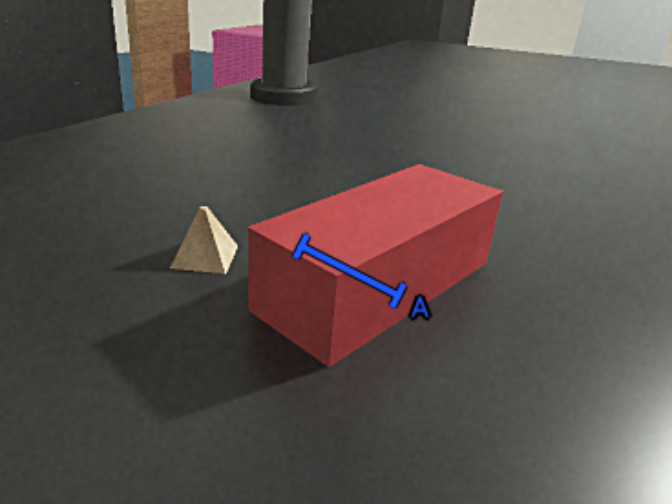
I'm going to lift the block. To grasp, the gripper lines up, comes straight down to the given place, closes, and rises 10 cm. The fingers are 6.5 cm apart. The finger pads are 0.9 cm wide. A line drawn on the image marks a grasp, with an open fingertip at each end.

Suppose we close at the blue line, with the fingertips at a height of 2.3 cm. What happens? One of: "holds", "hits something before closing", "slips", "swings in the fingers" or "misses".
holds
